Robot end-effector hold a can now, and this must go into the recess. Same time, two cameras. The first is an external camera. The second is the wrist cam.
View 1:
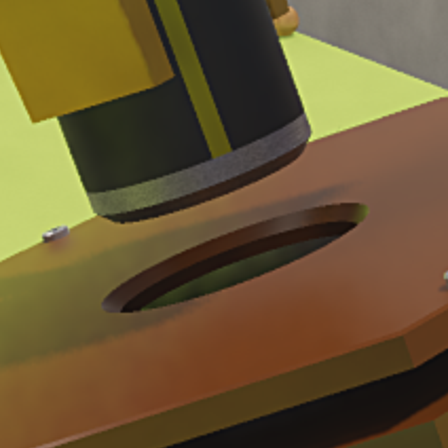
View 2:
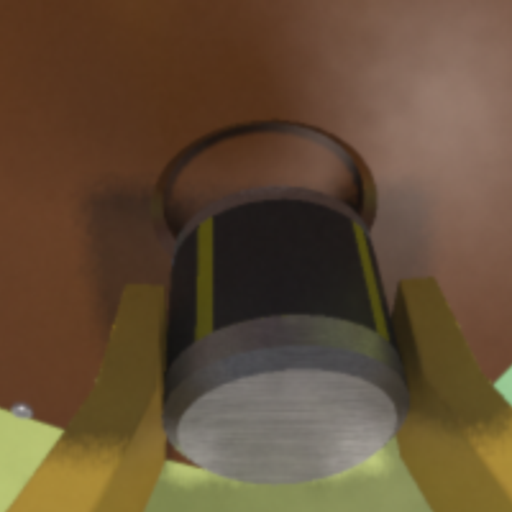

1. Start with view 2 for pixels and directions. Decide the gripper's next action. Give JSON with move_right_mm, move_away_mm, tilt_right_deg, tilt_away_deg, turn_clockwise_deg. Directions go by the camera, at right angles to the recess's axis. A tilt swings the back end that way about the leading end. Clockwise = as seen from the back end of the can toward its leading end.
{"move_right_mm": -0.6, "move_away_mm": 0.2, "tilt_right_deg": 0, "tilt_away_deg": 0, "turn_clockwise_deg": 0}
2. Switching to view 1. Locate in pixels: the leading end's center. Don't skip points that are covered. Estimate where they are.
(207, 185)
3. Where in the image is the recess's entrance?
(234, 256)
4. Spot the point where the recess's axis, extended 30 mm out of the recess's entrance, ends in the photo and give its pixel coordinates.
(156, 44)
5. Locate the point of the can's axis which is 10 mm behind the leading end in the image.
(181, 114)
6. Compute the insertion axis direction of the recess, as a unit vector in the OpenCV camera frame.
[0.34, 0.92, 0.18]
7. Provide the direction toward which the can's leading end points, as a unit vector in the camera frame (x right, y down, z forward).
[0.34, 0.92, 0.18]
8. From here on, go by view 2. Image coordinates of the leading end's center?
(272, 254)
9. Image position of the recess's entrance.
(264, 213)
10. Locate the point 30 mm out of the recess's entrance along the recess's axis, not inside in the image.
(276, 351)
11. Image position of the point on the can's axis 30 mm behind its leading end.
(285, 409)
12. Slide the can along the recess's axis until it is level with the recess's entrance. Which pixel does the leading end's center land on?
(268, 212)
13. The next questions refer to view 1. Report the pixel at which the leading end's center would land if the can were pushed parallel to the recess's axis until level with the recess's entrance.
(234, 257)
